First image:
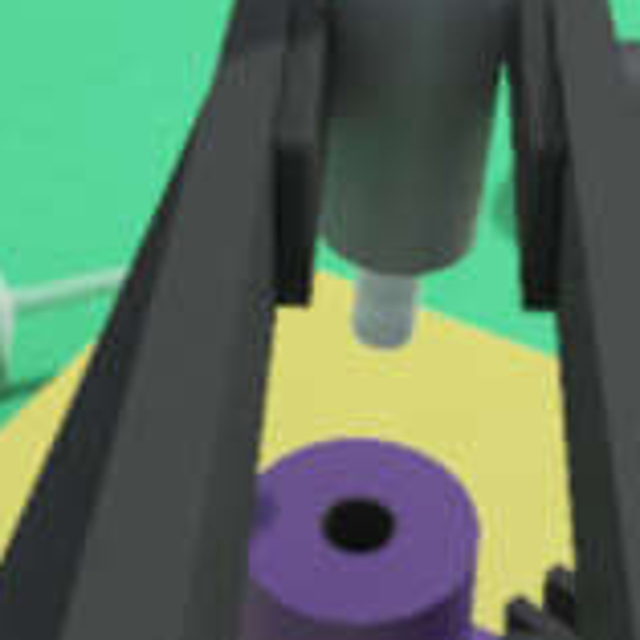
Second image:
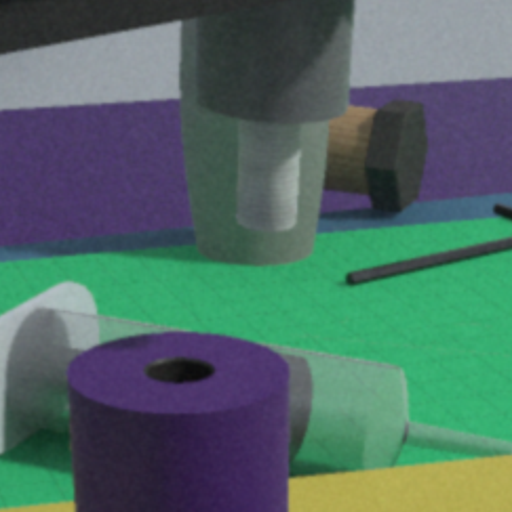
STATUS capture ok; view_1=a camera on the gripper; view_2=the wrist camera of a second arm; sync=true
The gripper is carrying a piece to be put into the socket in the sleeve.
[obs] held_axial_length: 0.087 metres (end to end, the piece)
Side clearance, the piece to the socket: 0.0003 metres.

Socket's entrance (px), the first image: (358, 524)
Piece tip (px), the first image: (382, 330)
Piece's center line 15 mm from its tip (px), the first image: (402, 177)
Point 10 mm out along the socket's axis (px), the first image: (363, 426)
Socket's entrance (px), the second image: (179, 370)
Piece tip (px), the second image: (266, 222)
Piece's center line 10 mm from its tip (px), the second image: (271, 108)
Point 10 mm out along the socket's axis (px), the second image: (177, 260)
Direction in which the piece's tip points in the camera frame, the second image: [-0.09, 0.87, 0.49]
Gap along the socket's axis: 12.0 mm
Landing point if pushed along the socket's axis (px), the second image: (265, 350)
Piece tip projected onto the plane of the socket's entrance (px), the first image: (376, 443)
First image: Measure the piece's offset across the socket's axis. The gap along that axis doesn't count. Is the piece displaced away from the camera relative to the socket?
Yes
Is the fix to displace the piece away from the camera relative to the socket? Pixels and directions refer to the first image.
No
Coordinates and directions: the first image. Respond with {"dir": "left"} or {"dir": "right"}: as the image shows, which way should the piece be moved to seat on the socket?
{"dir": "left"}
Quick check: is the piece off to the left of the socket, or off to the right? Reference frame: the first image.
It's off to the right.
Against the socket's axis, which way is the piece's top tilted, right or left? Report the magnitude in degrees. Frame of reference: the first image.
3° right
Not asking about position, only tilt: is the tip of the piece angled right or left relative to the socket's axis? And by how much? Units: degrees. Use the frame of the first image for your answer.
3° left
